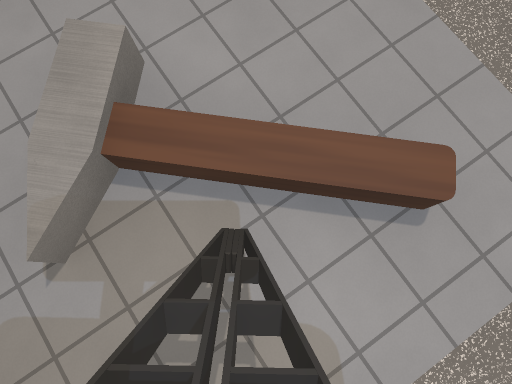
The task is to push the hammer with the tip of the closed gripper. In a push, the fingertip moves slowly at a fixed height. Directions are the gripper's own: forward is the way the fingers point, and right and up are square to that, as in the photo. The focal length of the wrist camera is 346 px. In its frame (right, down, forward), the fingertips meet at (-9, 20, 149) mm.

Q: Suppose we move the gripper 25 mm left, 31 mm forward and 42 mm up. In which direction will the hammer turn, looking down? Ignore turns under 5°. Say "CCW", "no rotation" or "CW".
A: CCW

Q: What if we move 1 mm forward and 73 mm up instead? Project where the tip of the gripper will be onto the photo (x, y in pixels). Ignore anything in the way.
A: (233, 54)

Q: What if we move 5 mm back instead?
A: (233, 243)

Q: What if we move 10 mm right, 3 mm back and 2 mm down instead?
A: (258, 245)

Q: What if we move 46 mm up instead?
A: (233, 133)

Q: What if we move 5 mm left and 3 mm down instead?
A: (223, 243)
